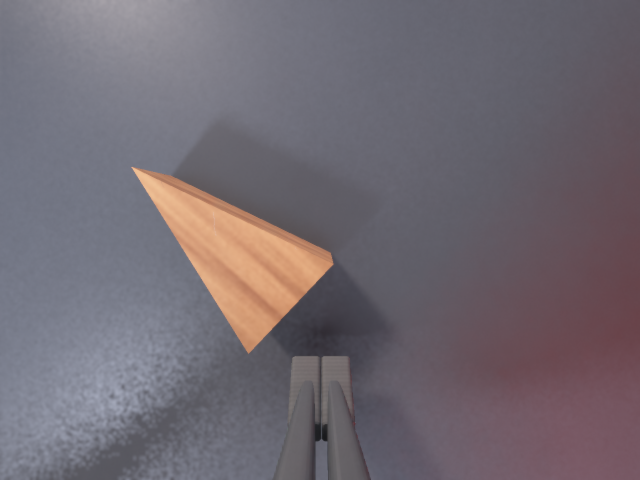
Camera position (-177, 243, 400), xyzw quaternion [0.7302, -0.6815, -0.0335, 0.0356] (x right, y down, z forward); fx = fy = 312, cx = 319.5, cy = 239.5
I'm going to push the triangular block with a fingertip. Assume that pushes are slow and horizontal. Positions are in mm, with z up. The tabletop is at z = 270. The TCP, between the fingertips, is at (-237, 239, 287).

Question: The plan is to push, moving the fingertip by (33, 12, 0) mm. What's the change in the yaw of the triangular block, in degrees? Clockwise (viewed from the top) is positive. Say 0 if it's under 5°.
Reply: -12
